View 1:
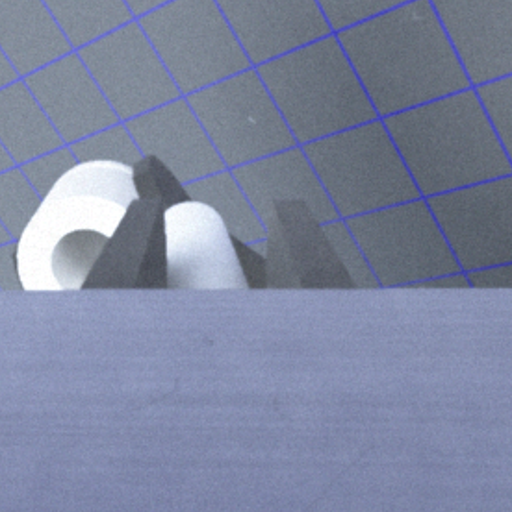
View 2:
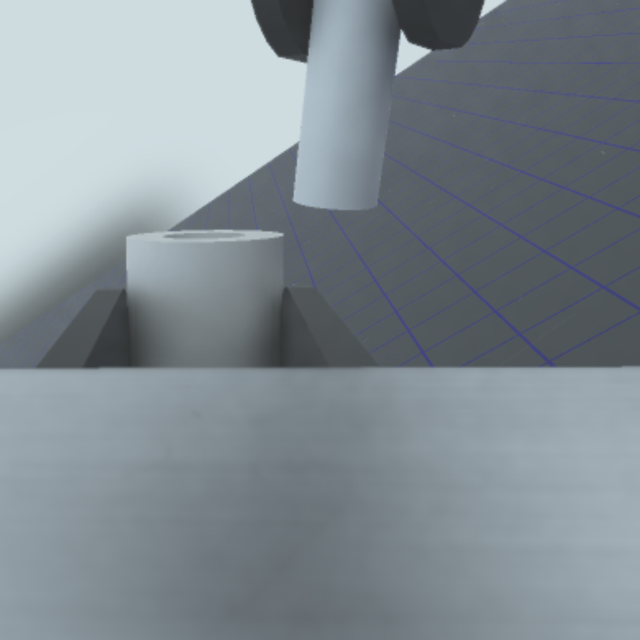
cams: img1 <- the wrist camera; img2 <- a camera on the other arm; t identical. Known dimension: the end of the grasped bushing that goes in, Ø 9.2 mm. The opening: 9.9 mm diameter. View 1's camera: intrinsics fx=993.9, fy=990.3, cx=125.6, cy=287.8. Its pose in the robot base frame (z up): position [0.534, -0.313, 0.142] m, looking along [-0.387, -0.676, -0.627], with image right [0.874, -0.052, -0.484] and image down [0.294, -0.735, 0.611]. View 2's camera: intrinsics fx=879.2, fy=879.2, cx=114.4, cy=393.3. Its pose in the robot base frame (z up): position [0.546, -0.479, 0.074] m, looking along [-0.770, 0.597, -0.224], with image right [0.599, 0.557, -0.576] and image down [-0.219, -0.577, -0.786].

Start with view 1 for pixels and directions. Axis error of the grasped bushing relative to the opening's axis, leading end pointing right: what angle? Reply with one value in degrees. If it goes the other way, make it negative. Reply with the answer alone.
-8
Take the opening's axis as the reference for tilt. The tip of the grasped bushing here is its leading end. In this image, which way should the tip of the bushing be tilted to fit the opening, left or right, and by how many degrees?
Right, 8 degrees
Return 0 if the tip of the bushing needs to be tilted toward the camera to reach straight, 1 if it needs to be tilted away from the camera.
1
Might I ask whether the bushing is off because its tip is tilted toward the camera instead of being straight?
Yes
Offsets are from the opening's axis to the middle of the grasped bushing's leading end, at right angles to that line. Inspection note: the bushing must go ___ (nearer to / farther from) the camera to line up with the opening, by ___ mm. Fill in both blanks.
Farther from, 8.4 mm
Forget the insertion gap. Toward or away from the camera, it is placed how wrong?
Too much toward the camera
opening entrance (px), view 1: [86, 263]
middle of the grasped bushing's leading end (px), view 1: [190, 235]
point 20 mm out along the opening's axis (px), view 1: [64, 316]
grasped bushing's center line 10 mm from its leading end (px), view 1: [198, 265]
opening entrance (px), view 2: [204, 235]
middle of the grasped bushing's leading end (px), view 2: [334, 202]
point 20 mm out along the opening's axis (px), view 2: [204, 55]
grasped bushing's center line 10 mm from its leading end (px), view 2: [345, 108]
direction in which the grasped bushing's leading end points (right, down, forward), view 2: [-0.03, 0.93, 0.38]
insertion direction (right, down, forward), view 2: [0.03, 0.97, 0.25]
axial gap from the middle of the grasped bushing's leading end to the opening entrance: 3.6 mm
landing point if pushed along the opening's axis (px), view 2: [333, 235]
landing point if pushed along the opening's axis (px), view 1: [190, 228]
